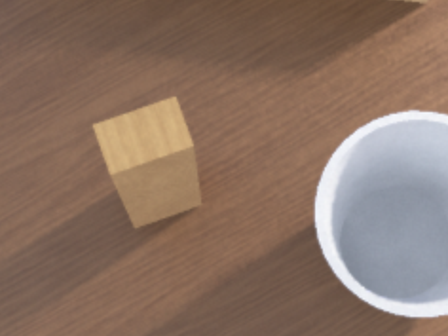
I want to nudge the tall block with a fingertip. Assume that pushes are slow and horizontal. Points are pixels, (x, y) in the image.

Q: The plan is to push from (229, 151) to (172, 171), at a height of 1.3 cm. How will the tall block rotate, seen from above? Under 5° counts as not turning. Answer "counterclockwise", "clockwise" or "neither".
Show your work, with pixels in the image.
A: In the image, it goes mostly left.
The center of mass is at (153, 169). Projected to the push's height, it's at (159, 190).
The push's line passes above the center of mass.
Pushing left, above the center of mass, turns it counterclockwise.
Answer: counterclockwise
